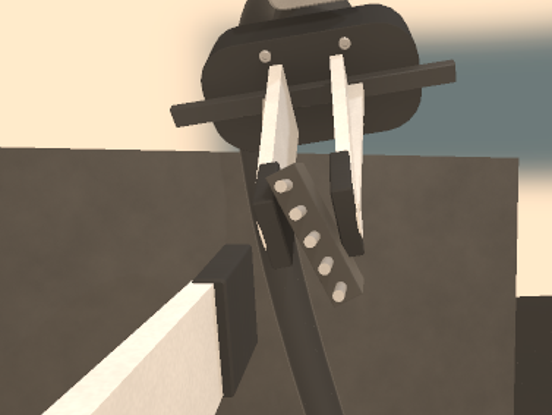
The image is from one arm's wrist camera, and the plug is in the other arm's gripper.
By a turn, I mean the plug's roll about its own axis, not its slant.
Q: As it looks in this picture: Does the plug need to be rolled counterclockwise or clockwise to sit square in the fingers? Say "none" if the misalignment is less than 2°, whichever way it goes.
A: Clockwise
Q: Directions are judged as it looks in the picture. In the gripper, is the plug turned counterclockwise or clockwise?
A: Counterclockwise
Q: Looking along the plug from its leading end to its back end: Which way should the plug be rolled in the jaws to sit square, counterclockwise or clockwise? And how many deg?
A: Clockwise, 18°
